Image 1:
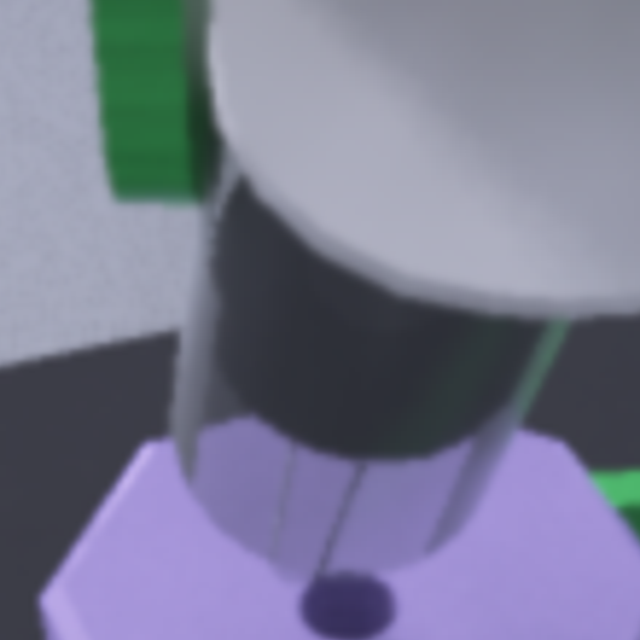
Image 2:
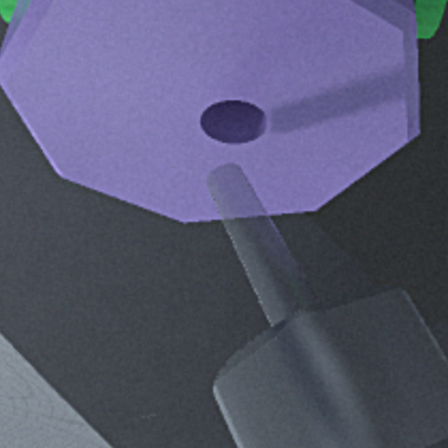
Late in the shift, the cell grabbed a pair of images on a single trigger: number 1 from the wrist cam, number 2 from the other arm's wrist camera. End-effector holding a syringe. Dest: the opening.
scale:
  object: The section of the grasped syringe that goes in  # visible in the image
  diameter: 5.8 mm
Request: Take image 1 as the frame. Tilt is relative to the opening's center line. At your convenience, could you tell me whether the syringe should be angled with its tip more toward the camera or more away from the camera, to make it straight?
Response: Toward
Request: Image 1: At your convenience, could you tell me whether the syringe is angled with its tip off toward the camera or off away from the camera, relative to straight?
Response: Away
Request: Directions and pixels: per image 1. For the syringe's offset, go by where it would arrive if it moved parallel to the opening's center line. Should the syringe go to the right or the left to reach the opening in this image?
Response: The right
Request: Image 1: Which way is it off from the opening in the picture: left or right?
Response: Left
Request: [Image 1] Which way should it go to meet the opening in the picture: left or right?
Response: Right
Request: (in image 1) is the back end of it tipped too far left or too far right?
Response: right
